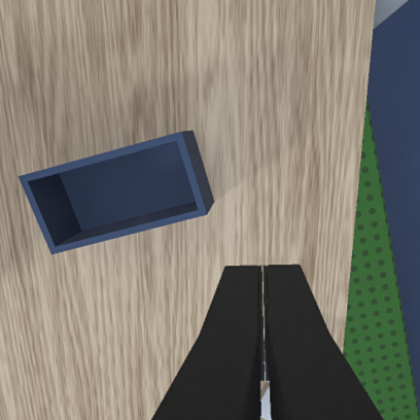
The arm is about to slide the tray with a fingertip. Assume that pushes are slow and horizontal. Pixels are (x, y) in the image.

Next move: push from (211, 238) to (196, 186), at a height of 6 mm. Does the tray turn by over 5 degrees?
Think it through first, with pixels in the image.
In the image, it goes mostly up.
The center of mass is at (127, 189). Projected to the push's height, it's at (131, 186).
The push's line passes right of the center of mass.
Pushing up, right of the center of mass, turns it counterclockwise.
Answer: Yes.
